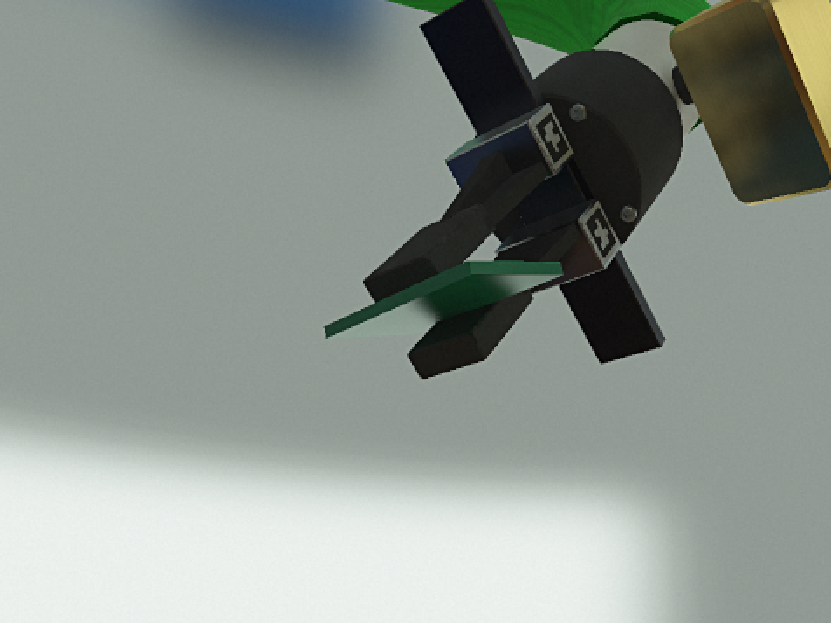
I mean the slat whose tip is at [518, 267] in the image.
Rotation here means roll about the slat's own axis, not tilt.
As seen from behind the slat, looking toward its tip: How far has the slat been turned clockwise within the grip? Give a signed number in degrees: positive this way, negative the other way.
-30
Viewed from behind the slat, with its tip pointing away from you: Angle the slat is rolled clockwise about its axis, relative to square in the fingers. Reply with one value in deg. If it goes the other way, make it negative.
-30
